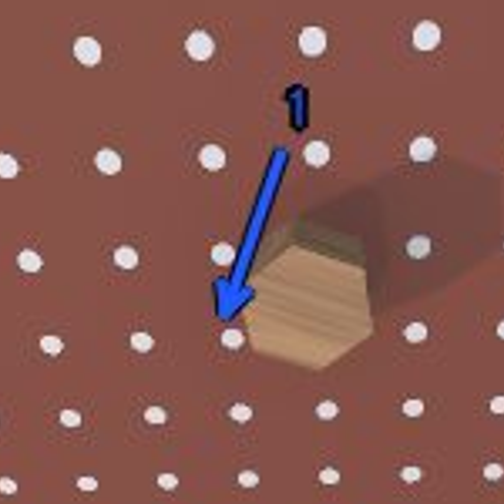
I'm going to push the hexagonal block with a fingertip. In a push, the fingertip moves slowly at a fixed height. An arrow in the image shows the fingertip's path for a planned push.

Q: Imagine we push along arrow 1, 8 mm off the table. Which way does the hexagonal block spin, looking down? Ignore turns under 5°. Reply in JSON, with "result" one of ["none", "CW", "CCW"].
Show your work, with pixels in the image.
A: The push goes from [281, 153] to [225, 312].
In the image, it goes mostly down.
The center of mass is at [306, 295].
The push's line passes left of the center of mass.
Pushing down, left of the center of mass, turns it counterclockwise.
Answer: {"result": "CCW"}
